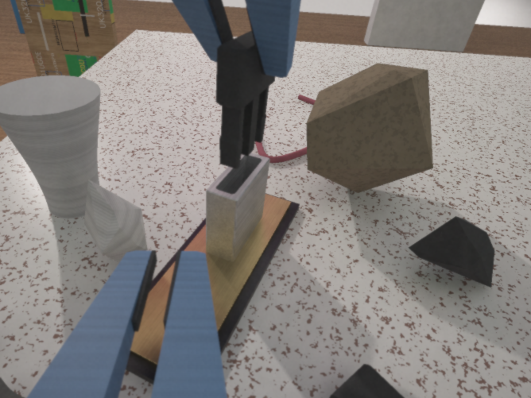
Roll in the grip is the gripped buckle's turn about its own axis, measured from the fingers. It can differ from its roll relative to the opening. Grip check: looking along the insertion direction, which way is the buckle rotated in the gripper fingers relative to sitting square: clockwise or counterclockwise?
Counterclockwise

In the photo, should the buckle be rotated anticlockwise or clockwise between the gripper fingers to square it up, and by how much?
It should be rotated 4.1° clockwise between the fingers.
